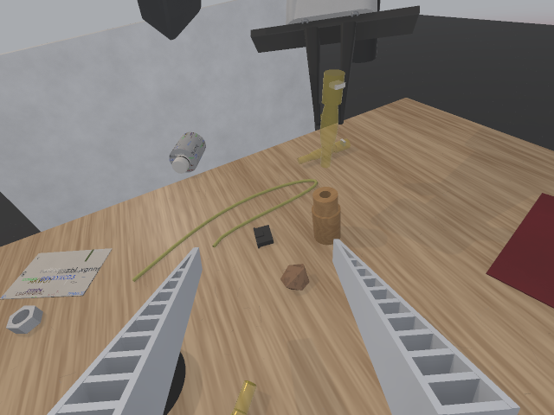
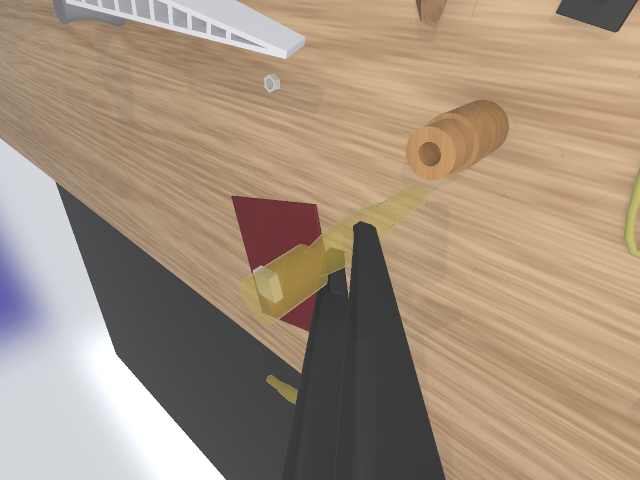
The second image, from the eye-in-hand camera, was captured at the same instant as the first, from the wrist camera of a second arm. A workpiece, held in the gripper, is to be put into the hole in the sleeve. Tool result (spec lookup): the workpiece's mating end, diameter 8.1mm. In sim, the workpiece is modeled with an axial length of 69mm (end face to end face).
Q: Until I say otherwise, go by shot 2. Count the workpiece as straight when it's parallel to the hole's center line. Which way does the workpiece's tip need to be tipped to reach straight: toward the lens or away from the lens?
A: Away from the lens, by 7°.
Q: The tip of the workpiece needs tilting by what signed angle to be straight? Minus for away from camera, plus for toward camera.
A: -7°
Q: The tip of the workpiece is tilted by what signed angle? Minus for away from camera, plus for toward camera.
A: +7°
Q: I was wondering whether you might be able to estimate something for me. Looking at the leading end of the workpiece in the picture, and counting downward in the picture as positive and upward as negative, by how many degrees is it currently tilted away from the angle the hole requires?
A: -2°
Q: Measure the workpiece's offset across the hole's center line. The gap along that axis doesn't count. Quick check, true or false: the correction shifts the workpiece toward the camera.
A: False
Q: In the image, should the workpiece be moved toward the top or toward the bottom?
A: Top
